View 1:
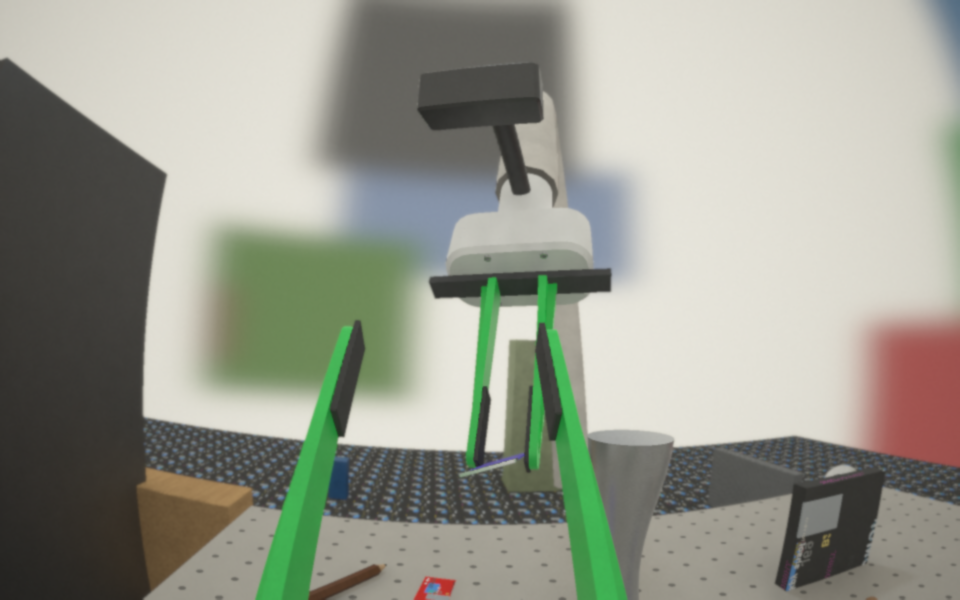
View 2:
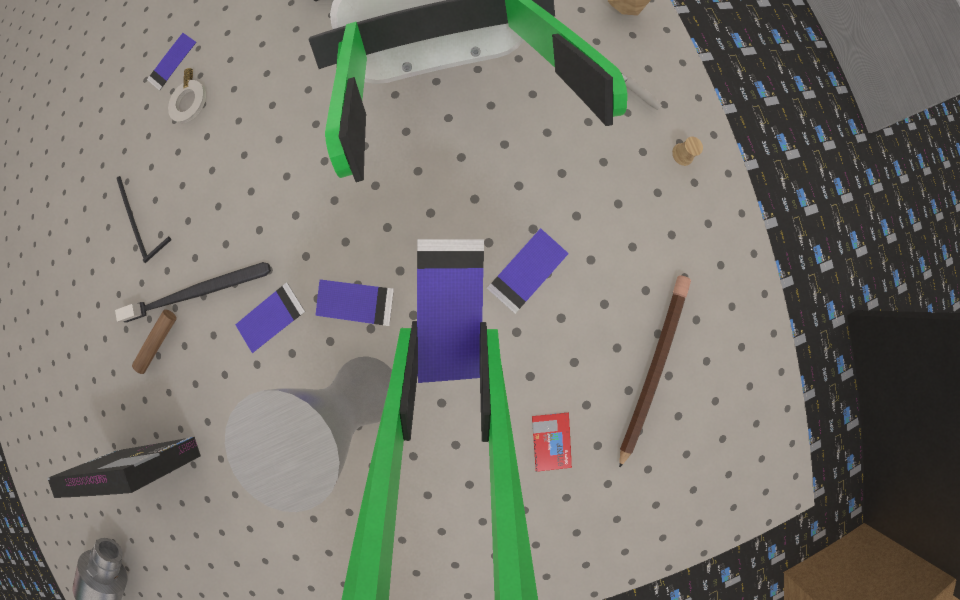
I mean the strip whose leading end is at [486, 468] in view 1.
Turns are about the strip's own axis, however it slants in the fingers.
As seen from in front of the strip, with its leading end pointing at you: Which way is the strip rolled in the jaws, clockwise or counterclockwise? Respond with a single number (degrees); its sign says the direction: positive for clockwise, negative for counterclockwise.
-17
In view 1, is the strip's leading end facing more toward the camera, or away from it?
toward
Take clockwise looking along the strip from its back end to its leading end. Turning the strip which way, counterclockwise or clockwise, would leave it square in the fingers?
counterclockwise
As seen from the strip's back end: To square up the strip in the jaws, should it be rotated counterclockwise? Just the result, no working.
yes
